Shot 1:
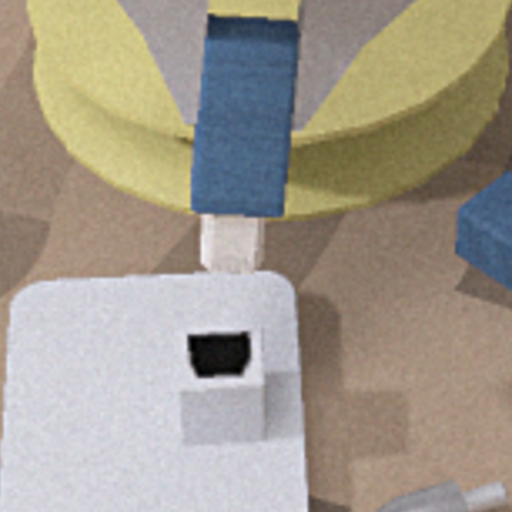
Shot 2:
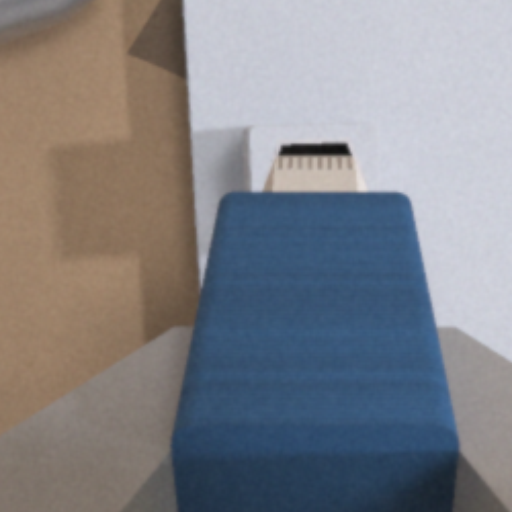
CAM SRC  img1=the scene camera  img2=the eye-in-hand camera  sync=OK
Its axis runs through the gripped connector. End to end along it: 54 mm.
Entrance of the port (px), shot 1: (219, 355)
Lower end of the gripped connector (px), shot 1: (230, 261)
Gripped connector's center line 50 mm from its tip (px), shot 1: (250, 45)
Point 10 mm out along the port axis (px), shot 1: (218, 323)
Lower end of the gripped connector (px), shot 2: (315, 205)
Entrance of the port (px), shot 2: (315, 188)
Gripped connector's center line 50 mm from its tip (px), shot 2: (315, 482)
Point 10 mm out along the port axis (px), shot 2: (323, 192)
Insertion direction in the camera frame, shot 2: [-0.11, -0.22, 0.97]
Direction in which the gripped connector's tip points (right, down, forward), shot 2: [0.00, -0.55, 0.84]
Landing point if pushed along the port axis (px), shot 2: (293, 190)
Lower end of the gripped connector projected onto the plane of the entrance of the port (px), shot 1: (234, 353)
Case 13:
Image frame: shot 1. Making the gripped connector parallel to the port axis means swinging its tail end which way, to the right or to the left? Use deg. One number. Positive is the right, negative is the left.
-7
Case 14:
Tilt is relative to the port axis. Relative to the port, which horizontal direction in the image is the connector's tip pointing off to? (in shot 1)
Left
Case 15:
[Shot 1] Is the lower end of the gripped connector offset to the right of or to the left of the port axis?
Right
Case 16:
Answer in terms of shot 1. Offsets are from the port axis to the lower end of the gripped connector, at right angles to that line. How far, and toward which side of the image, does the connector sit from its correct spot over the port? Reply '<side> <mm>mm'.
right 3.3mm
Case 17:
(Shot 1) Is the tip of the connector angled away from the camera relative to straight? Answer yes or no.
no
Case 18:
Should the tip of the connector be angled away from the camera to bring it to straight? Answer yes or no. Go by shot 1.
yes
